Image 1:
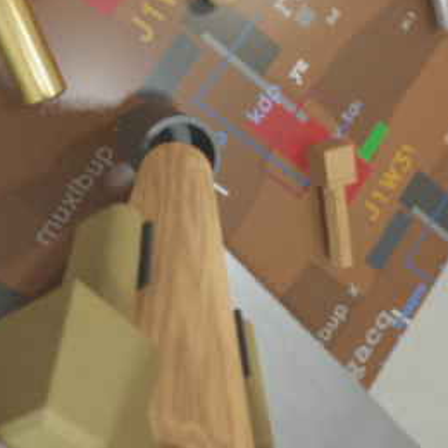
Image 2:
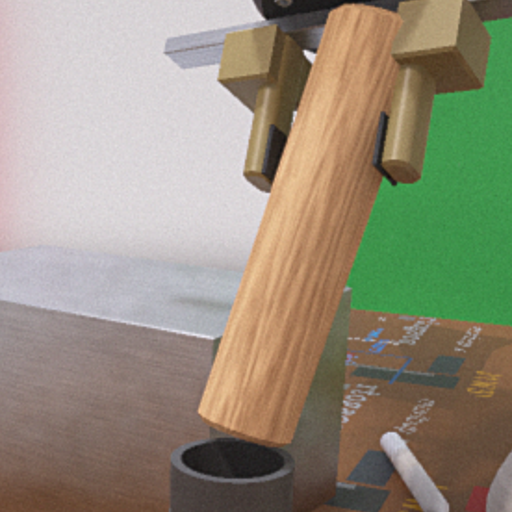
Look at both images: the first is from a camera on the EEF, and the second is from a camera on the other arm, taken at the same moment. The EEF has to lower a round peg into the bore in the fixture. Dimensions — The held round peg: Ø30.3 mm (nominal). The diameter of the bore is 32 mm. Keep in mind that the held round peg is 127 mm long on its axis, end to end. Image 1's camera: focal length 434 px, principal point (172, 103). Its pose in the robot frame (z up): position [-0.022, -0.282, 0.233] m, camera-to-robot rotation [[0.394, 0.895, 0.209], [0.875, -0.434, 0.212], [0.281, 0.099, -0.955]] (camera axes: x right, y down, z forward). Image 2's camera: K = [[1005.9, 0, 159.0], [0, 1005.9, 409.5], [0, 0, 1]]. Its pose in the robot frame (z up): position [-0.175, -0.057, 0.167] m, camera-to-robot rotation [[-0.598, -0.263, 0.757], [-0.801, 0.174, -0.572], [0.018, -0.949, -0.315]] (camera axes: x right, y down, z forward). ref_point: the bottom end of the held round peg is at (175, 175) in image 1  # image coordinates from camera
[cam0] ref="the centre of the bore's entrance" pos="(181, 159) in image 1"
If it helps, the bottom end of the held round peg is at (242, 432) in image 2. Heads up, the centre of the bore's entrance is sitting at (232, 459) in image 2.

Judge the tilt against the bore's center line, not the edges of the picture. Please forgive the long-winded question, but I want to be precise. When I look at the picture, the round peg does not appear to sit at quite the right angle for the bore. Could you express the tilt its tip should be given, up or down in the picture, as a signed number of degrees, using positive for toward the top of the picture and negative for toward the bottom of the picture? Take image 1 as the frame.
-5.0°
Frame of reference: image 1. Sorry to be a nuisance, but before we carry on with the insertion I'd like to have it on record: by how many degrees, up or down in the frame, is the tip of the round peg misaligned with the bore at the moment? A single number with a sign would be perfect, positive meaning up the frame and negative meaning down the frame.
+5.0°
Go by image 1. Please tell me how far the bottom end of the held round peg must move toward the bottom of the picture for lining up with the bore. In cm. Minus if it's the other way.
-0.5
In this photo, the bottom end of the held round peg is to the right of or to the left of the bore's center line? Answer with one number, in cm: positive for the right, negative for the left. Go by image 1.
-0.4
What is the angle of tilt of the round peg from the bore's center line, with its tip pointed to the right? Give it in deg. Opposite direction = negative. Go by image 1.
18.3
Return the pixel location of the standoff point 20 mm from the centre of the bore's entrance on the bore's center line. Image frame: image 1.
(196, 170)
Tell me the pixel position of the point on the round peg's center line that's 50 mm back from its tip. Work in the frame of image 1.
(170, 233)
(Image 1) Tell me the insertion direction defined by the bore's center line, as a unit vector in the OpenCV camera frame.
[-0.28, -0.10, 0.95]
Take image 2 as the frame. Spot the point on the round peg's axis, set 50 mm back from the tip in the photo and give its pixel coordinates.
(294, 277)
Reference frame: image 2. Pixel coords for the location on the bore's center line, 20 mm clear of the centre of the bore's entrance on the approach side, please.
(235, 396)
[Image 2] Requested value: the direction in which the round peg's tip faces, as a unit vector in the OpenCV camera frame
[-0.31, 0.94, 0.15]
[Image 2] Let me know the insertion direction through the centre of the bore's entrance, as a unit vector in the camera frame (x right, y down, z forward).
[-0.02, 0.95, 0.31]
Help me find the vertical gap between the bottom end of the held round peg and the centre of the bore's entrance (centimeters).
0.7 cm
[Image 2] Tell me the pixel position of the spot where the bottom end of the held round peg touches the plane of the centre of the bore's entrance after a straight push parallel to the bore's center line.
(241, 452)
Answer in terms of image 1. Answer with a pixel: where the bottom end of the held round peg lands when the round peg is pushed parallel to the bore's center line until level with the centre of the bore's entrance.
(171, 171)
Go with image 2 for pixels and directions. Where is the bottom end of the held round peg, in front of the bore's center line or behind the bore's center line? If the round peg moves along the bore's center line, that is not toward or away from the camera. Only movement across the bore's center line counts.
Behind
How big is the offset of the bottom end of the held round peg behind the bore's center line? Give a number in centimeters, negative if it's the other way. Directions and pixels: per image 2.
0.6
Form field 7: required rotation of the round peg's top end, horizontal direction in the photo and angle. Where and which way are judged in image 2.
Left, 15.9°
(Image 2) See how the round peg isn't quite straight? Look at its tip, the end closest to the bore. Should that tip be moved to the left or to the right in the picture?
Right
